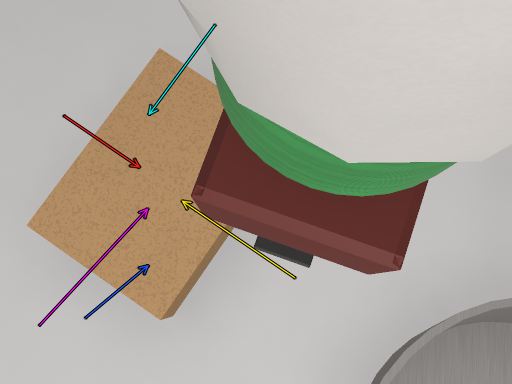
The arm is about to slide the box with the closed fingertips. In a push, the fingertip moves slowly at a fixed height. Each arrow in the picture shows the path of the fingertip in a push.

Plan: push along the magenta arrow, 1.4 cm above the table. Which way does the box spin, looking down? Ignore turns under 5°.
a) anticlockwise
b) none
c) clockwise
b

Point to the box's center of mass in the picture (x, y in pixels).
[166, 186]
